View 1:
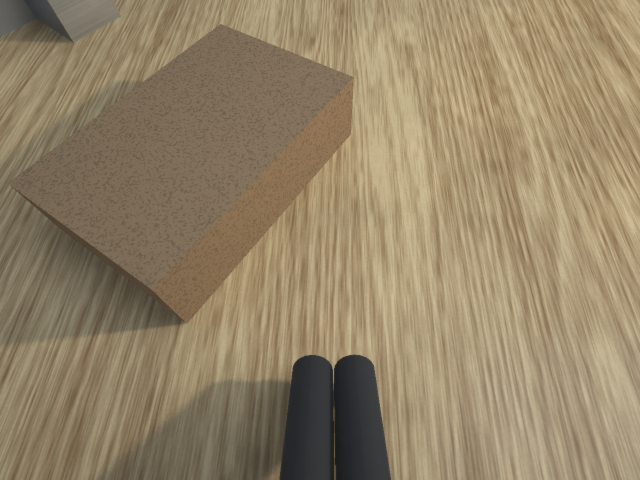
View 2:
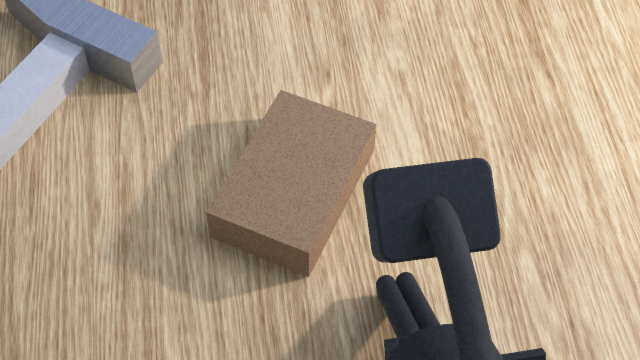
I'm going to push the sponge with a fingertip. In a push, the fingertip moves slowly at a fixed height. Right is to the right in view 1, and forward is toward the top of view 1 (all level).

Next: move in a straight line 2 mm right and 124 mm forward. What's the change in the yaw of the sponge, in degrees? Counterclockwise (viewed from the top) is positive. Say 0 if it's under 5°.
19

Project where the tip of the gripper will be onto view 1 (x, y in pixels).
[333, 82]

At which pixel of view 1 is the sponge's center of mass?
[205, 154]

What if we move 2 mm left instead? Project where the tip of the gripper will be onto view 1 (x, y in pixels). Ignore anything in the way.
[326, 372]

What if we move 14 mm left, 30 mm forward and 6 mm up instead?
[285, 266]

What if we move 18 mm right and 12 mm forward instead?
[392, 330]
